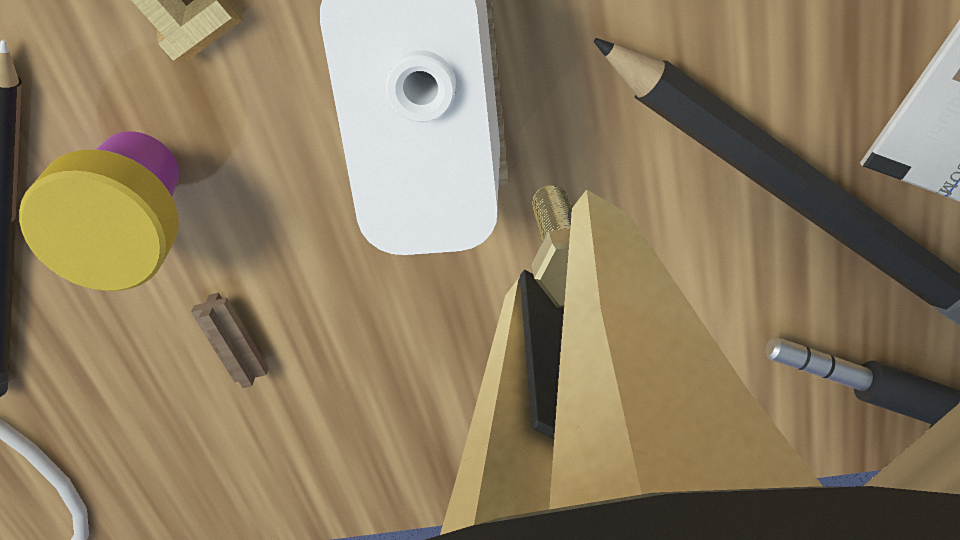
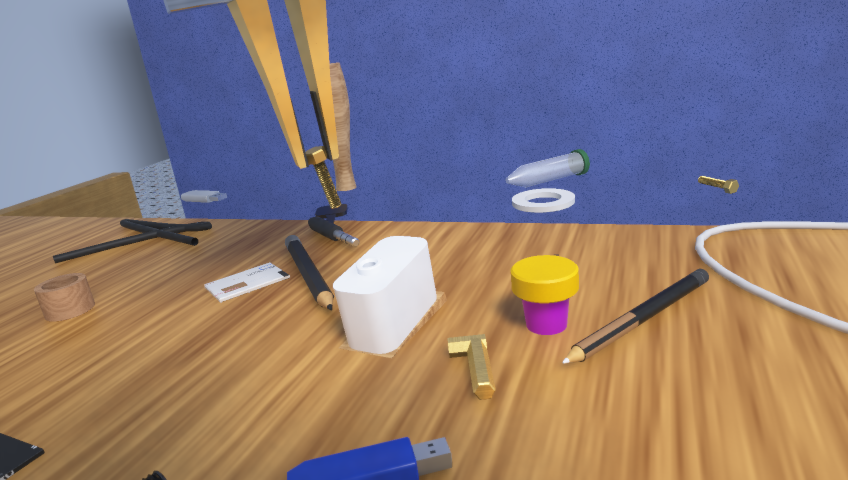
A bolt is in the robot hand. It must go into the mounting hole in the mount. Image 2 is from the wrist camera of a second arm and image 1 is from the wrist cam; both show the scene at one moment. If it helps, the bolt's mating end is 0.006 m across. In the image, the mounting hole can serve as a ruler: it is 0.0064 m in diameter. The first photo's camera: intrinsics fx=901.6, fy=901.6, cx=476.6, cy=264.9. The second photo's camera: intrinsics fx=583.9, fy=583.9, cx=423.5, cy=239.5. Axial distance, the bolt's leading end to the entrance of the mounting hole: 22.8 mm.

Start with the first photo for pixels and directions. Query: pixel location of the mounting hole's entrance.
[420, 90]
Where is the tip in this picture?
[550, 201]
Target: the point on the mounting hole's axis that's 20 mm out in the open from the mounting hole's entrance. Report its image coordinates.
[408, 130]
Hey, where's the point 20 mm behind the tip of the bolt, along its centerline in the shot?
[565, 247]
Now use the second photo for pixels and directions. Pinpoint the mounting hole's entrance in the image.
[368, 262]
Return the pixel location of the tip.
[336, 205]
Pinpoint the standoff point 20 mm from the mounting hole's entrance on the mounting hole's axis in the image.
[360, 224]
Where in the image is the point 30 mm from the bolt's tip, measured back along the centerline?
[313, 150]
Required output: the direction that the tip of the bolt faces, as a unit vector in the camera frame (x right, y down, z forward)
[0.28, 0.84, 0.46]
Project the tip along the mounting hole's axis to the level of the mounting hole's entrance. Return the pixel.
[346, 246]
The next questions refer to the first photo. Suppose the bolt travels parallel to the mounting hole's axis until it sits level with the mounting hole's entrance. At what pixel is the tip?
[546, 148]
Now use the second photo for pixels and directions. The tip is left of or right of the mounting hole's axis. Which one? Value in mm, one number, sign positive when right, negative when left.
-9
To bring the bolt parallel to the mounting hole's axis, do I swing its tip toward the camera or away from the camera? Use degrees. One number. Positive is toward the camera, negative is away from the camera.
+2
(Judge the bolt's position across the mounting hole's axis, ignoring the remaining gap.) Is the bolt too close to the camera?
No.
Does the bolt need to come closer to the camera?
Yes.
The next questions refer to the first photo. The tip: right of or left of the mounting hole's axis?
right
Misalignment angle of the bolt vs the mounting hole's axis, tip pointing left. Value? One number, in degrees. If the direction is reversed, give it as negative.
+4
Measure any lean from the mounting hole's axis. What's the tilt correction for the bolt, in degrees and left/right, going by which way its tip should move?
4° right
